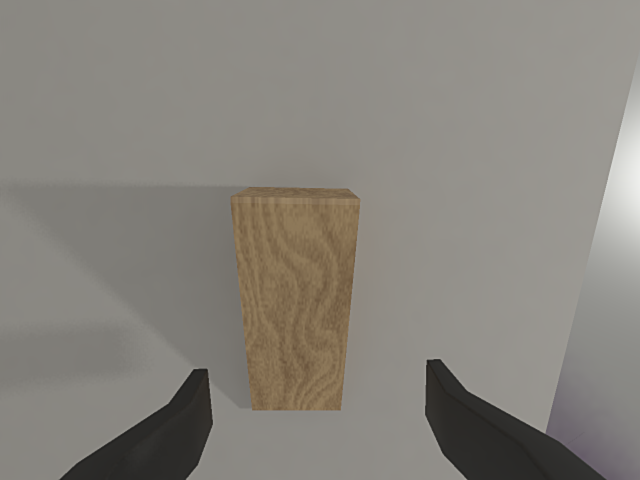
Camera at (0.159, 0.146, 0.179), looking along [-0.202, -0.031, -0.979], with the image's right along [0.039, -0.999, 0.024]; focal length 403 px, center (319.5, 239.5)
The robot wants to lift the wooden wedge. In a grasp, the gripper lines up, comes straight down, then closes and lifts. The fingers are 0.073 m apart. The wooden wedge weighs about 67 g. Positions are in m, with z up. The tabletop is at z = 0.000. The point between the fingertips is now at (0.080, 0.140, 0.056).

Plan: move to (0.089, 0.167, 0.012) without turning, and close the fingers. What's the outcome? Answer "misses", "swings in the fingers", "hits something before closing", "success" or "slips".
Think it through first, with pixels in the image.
Open fingertips: (172, 321) and (339, 314)
Their height above the table: 0.012 m
Way in: a finger hits the wooden wedge at (350, 304).
Answer: hits something before closing

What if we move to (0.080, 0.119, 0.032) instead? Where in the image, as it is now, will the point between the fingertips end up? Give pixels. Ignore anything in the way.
(369, 359)

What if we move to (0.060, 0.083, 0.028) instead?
(451, 401)

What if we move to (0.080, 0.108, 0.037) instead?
(401, 366)

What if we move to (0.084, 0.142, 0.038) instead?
(313, 357)

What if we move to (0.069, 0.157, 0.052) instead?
(269, 414)

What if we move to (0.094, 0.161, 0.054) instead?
(256, 351)
